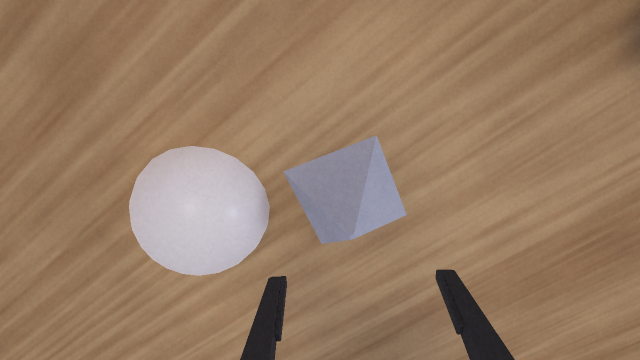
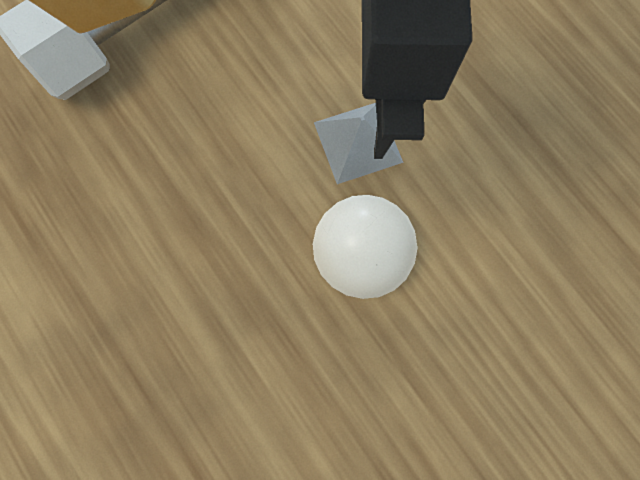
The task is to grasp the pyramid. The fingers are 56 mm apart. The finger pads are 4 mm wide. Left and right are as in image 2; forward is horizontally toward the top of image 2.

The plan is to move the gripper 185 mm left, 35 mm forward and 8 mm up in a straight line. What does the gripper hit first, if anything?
Nothing
